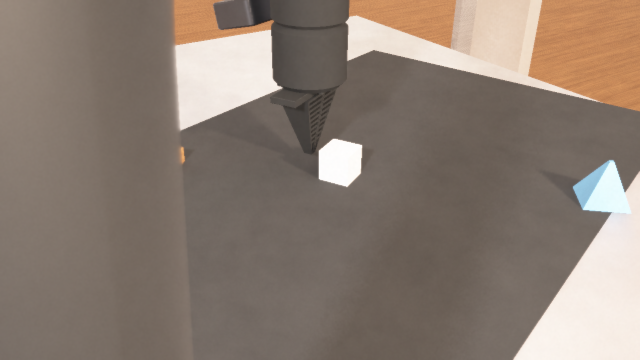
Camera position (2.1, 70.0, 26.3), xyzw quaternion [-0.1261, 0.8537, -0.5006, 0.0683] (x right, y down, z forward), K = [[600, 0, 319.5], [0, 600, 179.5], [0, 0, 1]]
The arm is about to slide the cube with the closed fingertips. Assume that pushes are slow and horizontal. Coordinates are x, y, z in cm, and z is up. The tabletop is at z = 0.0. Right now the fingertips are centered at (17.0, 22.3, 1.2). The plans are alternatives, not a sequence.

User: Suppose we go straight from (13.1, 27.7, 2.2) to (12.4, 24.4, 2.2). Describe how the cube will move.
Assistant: It slides, and turns counterclockwise by about 35° (seen from above).

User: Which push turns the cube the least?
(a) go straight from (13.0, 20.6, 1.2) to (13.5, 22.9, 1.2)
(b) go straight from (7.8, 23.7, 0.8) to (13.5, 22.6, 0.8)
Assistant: (a)
